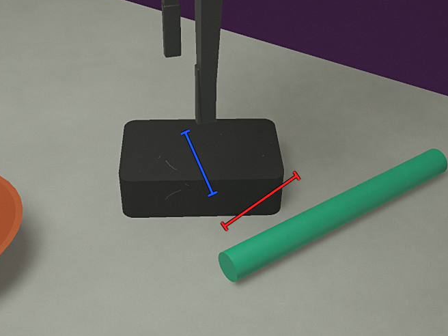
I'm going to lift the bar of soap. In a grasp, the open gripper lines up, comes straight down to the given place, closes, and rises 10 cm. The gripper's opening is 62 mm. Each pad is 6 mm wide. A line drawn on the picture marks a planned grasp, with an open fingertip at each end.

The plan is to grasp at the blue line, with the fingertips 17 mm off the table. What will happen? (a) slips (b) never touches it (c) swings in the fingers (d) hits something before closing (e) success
d
